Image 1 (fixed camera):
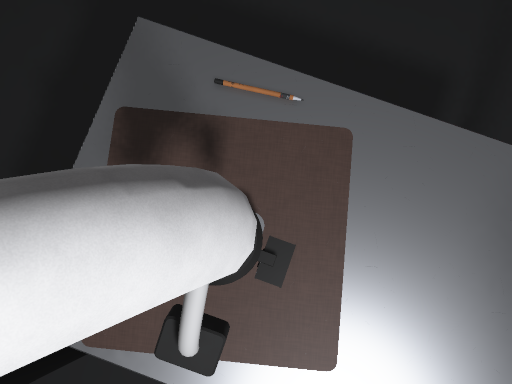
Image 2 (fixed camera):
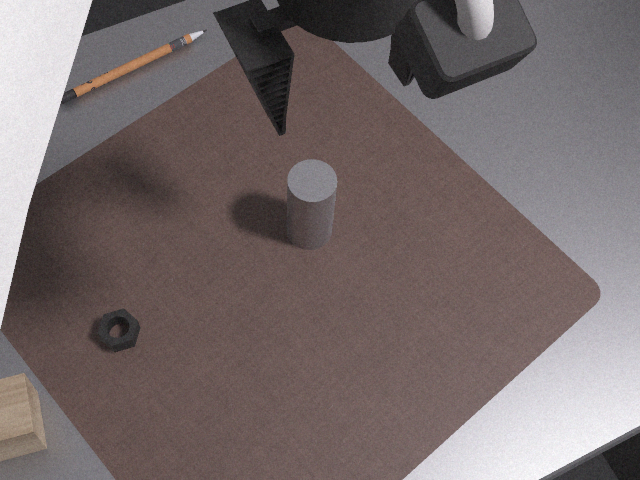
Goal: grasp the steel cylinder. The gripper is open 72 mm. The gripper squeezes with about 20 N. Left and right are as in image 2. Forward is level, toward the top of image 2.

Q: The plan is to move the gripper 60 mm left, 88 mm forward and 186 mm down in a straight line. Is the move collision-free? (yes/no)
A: yes
